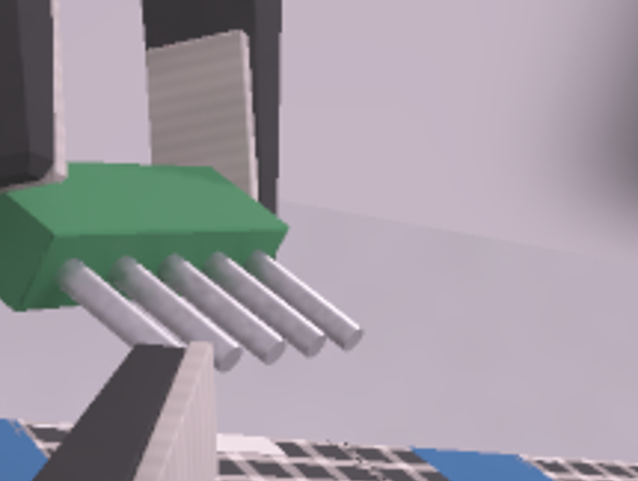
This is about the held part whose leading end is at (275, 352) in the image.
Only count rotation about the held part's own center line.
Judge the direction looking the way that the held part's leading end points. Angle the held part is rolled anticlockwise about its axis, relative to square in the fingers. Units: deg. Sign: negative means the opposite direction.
-15
